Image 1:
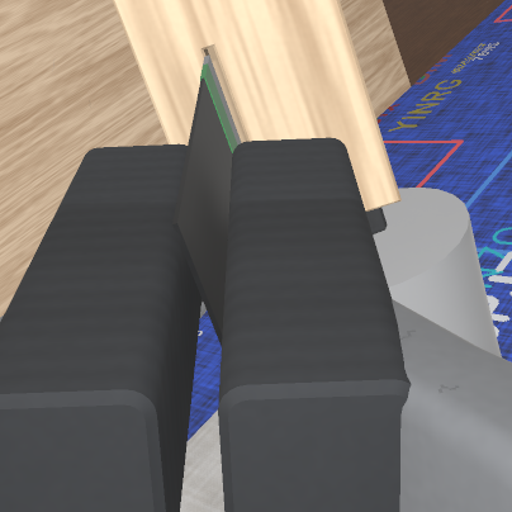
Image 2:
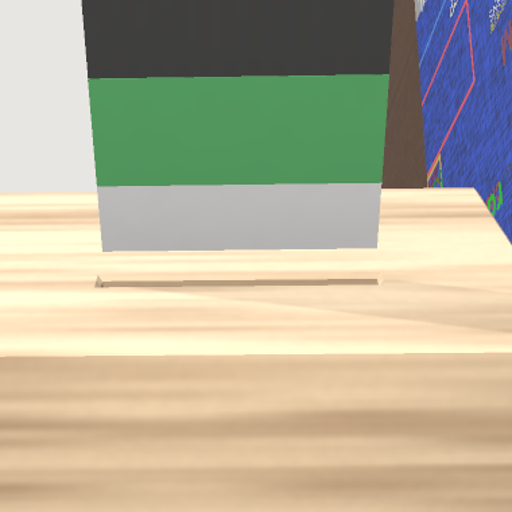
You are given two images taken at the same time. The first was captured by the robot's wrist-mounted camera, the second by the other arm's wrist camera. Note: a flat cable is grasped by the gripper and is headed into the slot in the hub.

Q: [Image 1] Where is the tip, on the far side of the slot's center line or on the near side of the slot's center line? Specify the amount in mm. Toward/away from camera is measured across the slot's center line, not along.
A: far side, 0.1 mm
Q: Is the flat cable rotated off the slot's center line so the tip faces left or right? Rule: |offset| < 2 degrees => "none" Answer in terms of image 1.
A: none
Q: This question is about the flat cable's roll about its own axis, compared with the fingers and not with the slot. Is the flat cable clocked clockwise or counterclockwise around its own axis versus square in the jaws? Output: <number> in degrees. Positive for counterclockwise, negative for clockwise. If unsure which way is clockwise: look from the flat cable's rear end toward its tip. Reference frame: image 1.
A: 16
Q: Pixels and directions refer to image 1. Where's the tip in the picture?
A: (229, 118)
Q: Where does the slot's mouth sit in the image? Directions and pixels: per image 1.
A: (231, 112)
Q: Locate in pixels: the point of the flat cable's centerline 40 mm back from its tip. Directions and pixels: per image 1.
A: (218, 276)
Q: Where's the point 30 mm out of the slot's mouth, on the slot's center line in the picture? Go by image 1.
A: (226, 212)
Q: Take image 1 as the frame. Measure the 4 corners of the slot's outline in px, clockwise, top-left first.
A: (203, 50), (213, 47), (258, 172), (249, 175)
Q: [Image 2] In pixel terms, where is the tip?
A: (239, 248)
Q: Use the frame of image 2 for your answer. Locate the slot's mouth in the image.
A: (239, 279)
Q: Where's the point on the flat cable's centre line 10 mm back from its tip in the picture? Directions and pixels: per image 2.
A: (238, 75)
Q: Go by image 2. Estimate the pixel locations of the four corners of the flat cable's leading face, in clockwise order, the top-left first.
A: (104, 247), (374, 244), (375, 248), (103, 251)
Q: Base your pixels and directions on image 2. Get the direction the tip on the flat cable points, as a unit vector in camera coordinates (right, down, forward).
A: [0.02, 0.86, 0.51]
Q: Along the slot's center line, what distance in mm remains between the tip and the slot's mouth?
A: 2.1 mm
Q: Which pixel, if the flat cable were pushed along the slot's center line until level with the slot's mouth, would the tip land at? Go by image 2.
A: (239, 281)
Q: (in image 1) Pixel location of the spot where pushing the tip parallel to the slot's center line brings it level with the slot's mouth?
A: (230, 113)
